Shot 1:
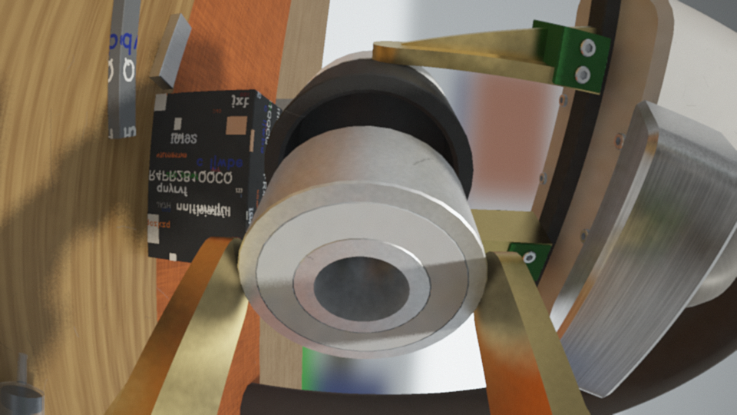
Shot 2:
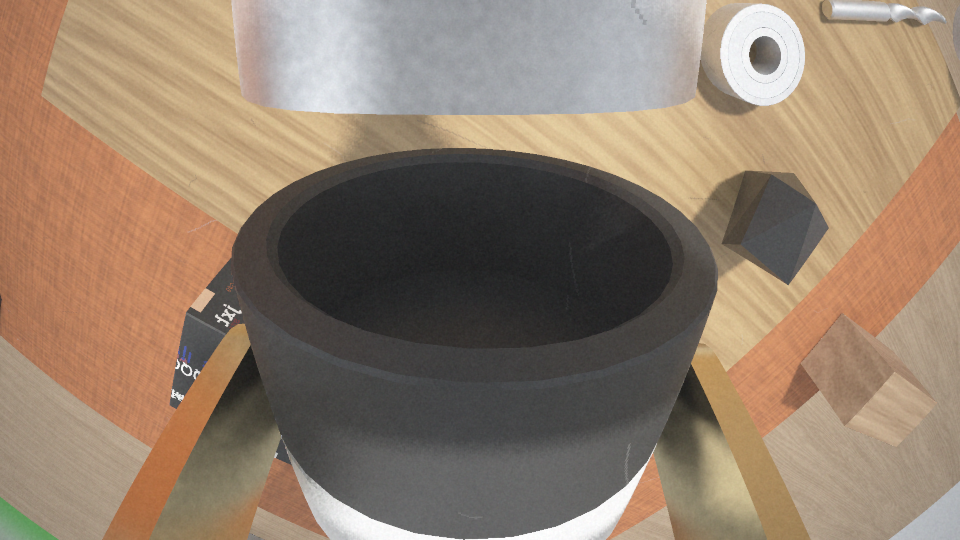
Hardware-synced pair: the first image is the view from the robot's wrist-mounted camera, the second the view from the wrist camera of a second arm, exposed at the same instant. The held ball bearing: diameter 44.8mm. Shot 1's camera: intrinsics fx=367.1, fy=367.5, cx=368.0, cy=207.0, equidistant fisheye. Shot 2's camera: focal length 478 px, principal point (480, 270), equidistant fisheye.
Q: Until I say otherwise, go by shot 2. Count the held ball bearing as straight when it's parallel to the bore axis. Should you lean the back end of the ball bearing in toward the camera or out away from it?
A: away

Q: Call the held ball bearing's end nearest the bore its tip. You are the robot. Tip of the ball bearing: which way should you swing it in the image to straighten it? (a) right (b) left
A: b

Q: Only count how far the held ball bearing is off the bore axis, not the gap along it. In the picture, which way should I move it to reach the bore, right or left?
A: right

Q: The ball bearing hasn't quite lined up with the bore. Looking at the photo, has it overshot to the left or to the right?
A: It has overshot to the left.
